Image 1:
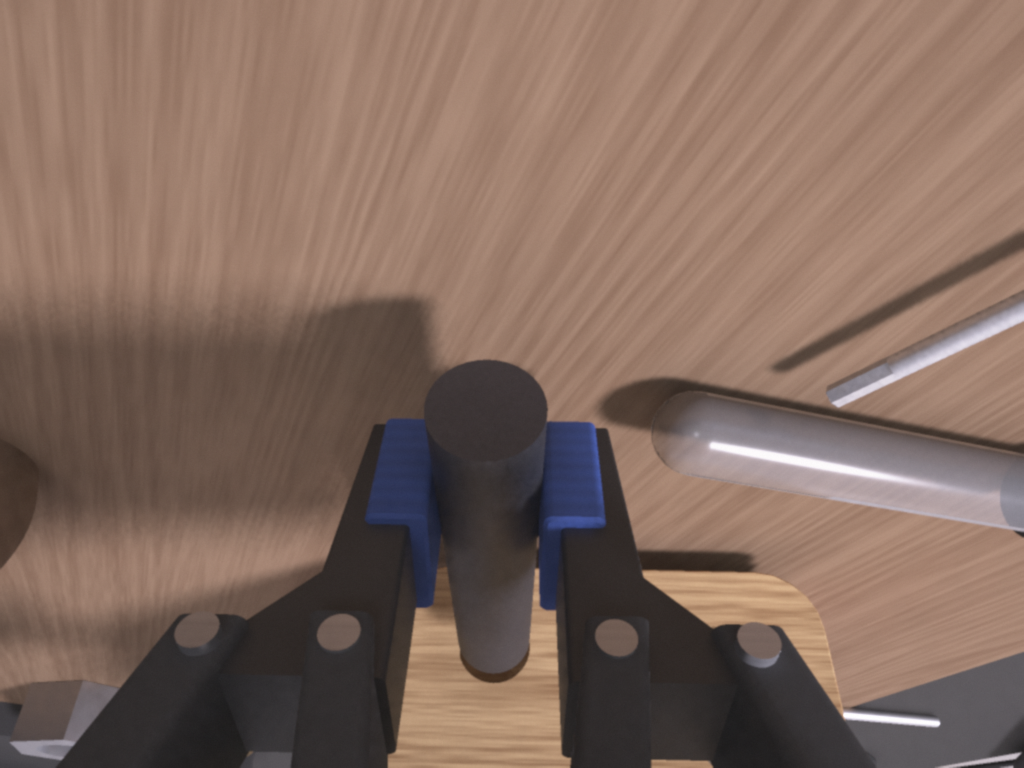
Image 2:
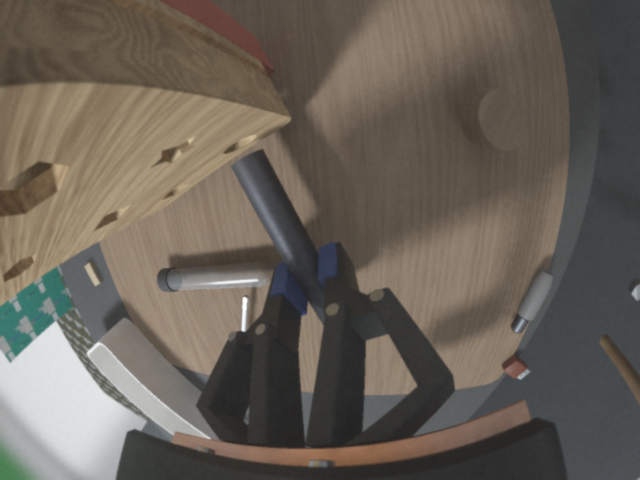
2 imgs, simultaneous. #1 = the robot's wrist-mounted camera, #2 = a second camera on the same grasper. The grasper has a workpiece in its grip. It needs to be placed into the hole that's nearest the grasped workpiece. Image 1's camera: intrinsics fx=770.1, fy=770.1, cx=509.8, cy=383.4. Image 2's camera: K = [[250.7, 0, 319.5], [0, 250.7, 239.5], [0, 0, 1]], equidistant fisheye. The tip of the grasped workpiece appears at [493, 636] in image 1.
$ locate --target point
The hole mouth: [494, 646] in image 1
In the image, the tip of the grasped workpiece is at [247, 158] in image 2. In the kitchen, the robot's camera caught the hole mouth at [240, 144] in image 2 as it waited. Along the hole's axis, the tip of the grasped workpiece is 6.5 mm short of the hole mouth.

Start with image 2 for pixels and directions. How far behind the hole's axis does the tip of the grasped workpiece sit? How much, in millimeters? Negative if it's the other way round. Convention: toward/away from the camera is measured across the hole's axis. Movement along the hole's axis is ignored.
0.0
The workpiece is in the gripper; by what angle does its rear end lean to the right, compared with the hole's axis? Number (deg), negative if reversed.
0.0
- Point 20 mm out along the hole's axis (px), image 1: [493, 613]
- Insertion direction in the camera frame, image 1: [-0.01, 0.59, 0.80]
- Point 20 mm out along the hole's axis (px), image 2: [262, 186]
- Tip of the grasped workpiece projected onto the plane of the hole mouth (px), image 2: [240, 144]
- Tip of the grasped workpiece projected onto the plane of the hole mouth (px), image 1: [494, 646]
